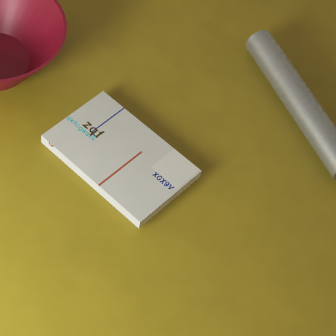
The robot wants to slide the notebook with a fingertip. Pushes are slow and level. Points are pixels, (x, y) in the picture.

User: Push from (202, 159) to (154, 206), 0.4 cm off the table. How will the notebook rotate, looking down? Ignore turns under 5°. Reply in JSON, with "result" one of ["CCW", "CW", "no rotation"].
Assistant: {"result": "CW"}
